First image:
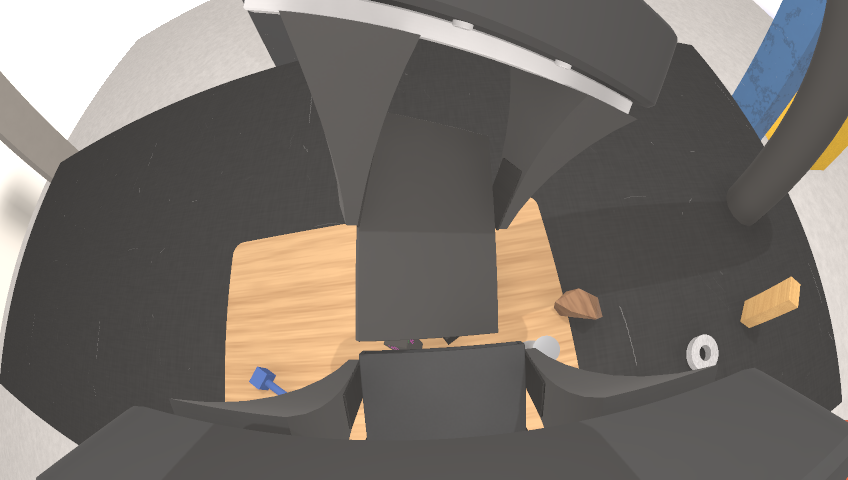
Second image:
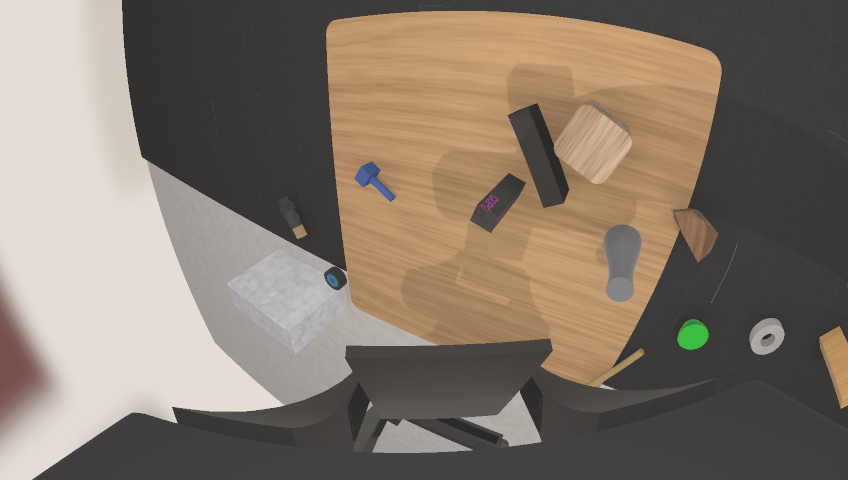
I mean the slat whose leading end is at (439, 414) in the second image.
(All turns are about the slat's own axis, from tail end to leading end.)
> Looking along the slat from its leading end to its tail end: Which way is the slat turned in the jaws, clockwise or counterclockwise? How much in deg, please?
0°
